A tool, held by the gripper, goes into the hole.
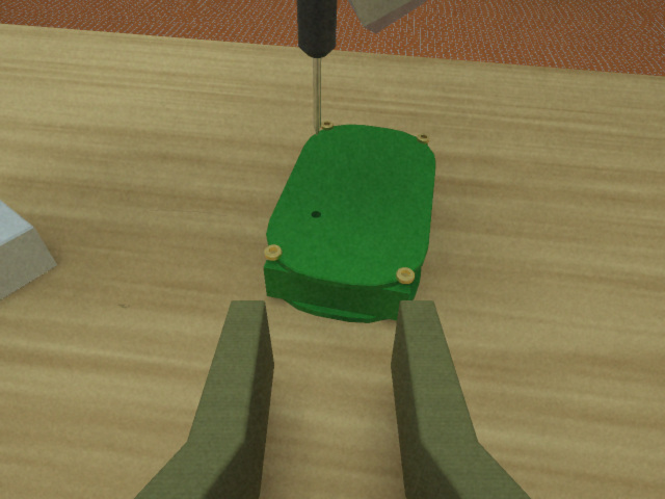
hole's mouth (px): (316, 214)
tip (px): (317, 135)
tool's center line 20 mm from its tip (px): (317, 59)
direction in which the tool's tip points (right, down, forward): [-0.02, 0.69, 0.72]
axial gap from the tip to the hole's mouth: 0.0260 m
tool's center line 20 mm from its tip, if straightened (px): (317, 59)
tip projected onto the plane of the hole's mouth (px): (317, 210)
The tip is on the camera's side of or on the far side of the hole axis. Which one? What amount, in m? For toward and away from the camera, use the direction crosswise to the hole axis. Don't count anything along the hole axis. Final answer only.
0.0018 m to the far side
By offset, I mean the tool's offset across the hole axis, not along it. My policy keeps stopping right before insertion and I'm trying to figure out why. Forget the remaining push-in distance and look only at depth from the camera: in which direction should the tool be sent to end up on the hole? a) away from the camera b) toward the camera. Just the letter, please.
b
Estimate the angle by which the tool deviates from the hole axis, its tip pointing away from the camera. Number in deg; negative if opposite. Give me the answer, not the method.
0.1
